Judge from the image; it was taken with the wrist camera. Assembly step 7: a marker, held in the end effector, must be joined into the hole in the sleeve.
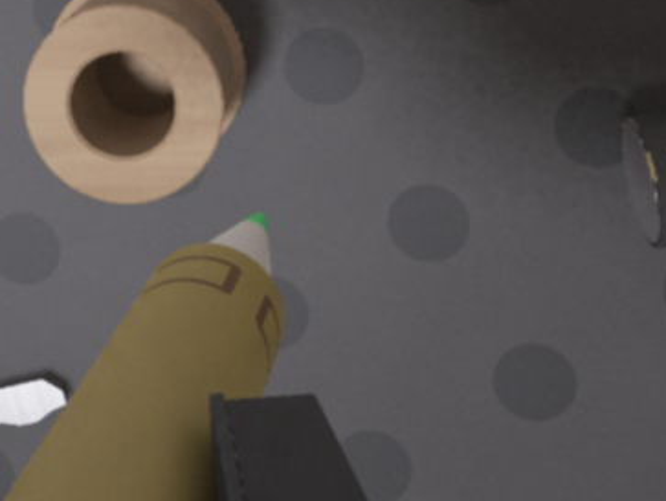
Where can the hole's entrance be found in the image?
[121, 105]

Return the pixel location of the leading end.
[259, 218]

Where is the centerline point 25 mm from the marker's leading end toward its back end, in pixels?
[220, 299]

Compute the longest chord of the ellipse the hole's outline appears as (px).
108

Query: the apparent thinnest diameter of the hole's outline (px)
103

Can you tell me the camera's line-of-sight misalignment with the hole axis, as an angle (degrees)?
16

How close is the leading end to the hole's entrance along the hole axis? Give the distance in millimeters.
43.4 mm

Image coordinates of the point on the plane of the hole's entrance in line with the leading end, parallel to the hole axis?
[268, 128]

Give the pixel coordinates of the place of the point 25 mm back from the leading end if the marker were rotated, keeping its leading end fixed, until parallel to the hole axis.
[251, 298]

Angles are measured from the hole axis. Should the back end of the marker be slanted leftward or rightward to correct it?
It should be slanted rightward.

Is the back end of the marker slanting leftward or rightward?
It slants leftward.

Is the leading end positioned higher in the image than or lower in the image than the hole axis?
lower

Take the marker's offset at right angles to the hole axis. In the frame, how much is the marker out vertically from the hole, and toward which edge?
2.6 mm, toward the bottom edge

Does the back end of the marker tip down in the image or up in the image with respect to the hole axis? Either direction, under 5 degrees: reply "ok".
ok

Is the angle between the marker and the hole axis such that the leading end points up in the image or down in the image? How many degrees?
1 degree up

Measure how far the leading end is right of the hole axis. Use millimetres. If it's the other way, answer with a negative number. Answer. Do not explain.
23.1

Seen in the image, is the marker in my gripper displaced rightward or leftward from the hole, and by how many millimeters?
Rightward, 23.1 mm
